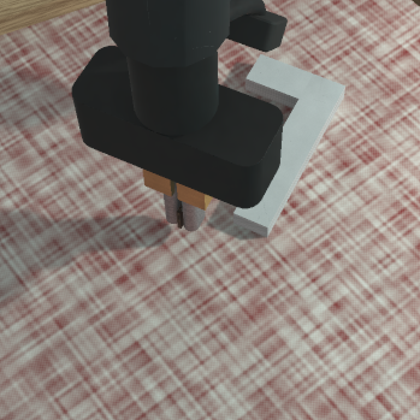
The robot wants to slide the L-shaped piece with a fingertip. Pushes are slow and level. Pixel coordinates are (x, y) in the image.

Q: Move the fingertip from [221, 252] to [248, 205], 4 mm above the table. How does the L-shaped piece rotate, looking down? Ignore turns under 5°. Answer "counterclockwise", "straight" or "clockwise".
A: straight

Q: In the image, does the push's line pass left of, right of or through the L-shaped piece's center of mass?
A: Through it

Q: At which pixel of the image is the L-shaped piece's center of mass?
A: [288, 134]

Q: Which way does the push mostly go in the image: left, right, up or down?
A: up
